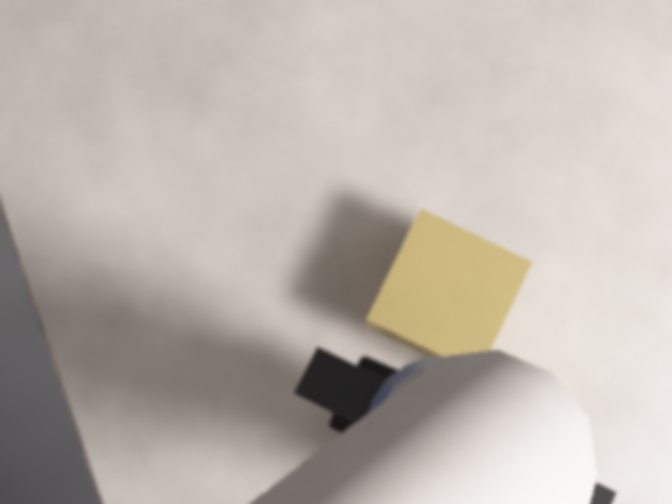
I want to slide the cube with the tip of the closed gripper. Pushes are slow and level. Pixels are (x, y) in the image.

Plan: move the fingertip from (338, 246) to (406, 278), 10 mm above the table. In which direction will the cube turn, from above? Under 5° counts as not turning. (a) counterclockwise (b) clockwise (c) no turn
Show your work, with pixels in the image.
In the image, it goes mostly right.
The center of mass is at (446, 296).
The push's line passes through the center of mass.
Pushing right, through the center of mass, slides it with almost no turn.
Answer: c
